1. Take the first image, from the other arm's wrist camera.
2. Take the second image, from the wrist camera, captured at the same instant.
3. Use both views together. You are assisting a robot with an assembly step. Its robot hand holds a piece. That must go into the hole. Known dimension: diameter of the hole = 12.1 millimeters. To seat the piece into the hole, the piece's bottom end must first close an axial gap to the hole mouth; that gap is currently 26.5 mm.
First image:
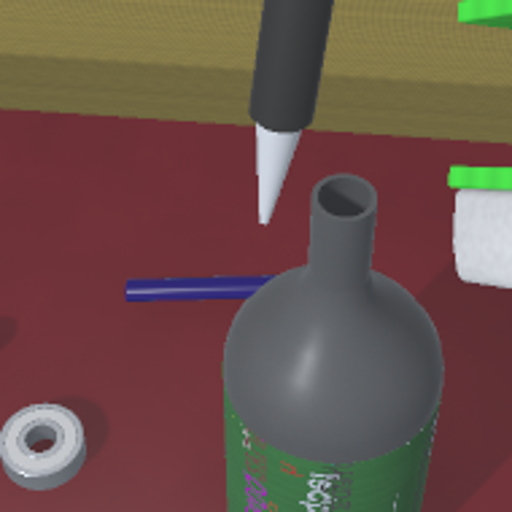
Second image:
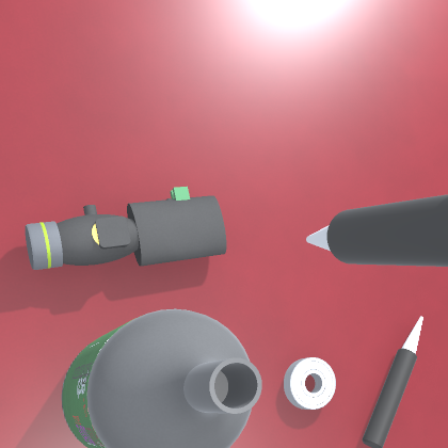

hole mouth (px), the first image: (344, 197)
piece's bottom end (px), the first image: (264, 221)
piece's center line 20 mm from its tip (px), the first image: (277, 134)
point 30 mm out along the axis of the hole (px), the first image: (351, 96)
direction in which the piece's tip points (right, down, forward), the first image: [-0.11, 0.81, 0.57]
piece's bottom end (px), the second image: (309, 239)
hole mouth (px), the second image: (236, 385)
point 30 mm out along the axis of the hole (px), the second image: (282, 382)
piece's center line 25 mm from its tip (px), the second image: (353, 236)
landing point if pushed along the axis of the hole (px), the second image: (268, 259)
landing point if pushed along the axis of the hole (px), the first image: (263, 308)
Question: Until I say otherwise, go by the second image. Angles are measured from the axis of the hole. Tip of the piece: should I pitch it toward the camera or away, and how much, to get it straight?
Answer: Toward, 8°
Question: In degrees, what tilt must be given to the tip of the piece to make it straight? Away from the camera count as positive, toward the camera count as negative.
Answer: -8°
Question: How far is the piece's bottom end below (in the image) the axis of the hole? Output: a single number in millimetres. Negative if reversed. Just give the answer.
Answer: -30.9
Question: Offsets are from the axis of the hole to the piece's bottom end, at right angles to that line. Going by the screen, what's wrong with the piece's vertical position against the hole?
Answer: It's high
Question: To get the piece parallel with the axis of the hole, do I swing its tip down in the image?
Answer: yes
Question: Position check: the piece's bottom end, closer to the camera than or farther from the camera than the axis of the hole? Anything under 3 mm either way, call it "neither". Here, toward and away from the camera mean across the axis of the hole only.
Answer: farther
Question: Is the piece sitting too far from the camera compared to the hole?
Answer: Yes
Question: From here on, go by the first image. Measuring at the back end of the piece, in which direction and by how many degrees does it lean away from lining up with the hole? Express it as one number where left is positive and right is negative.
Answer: -6°
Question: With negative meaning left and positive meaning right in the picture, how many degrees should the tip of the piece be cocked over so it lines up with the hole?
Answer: 6°
